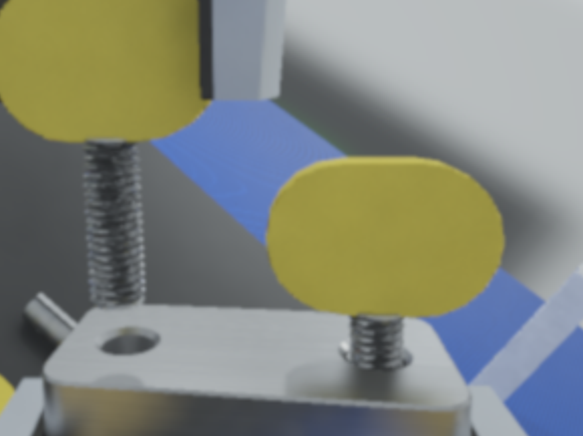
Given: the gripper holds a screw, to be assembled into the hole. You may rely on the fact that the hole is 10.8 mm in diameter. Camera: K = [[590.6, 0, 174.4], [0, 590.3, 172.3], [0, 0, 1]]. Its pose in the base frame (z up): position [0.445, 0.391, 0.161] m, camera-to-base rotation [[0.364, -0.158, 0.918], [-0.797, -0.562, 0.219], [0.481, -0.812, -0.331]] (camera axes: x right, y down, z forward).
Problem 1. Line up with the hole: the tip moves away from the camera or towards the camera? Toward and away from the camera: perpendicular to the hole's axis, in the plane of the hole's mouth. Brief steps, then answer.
Tip at (118, 300), hole at (127, 340)
Gap along the axis ≈ 11.7 mm
Pushed straight in, it lands at (120, 361)
Its miss has a component of 20.2 px towards the camera
Scale that way ≈ 2.35 px/mm
Offset = 20.2 / 2.35 = 8.6 mm
Answer: Away
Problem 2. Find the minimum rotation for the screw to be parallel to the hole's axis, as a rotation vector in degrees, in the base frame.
[0, 1, 0]
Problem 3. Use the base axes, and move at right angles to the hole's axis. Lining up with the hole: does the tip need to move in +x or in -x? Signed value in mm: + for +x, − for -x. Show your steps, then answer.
Move right ≈ 1.5 mm, along [0.46, -0.75, 0.48]
Move away from the camera ≈ 8.6 mm, along [0.89, 0.39, -0.25]
x: 1.5 × 0.46 + 8.6 × 0.89 = 8.3 mm
Answer: 8.3
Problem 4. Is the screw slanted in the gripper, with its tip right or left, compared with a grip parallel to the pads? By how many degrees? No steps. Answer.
0°
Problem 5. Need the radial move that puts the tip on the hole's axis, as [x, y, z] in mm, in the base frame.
[8.3, 2.2, -1.4]
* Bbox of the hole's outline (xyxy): [100, 329, 155, 352]
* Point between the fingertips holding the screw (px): (106, 99)
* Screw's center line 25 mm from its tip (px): (111, 164)
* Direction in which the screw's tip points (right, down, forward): [0.03, 0.99, 0.17]
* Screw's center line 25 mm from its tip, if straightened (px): (111, 164)
